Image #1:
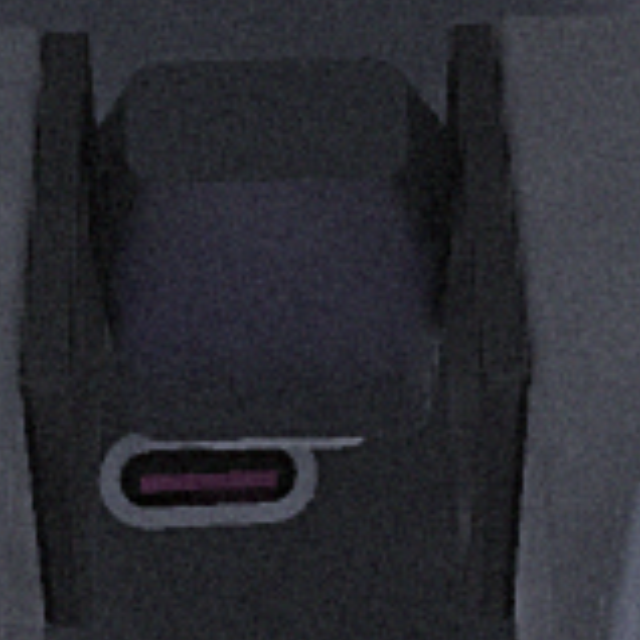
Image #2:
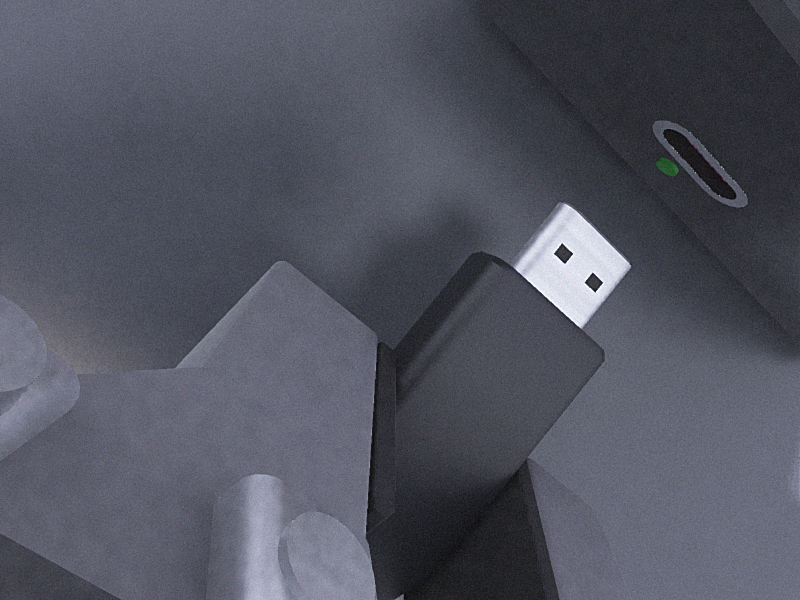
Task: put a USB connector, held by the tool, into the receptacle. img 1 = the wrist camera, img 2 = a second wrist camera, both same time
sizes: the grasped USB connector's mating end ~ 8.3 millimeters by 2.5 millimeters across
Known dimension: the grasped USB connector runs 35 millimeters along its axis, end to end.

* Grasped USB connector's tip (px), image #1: (281, 422)
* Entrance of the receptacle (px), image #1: (208, 476)
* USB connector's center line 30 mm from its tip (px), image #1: (269, 172)
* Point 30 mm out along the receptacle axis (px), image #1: (187, 258)
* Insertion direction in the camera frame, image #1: [0.01, 0.44, 0.90]
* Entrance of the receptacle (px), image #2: (700, 164)
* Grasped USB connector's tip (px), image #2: (596, 233)
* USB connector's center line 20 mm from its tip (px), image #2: (439, 429)
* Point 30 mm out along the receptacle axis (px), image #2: (468, 446)
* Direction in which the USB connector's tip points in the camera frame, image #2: [0.63, -0.78, 0.02]
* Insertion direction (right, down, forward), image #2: [0.64, -0.77, 0.02]
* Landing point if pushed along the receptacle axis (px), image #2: (678, 134)
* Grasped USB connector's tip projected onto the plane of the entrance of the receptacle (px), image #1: (282, 487)

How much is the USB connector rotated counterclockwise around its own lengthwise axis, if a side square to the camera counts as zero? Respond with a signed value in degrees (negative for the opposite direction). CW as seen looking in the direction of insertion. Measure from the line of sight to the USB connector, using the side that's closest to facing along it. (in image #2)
-28

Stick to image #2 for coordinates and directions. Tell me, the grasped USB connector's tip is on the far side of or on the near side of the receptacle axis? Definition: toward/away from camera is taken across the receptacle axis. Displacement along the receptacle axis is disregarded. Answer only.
Near side

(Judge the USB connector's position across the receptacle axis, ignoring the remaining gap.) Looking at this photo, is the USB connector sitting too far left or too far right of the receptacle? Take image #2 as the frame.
It's sitting too far left.

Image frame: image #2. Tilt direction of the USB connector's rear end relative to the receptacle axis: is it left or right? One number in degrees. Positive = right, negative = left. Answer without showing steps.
1

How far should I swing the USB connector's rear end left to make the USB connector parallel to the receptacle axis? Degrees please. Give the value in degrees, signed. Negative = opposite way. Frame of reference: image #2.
1

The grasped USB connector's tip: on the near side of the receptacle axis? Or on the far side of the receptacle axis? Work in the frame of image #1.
Near side

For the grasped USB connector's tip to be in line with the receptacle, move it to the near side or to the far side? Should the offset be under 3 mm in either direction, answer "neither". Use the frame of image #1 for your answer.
neither
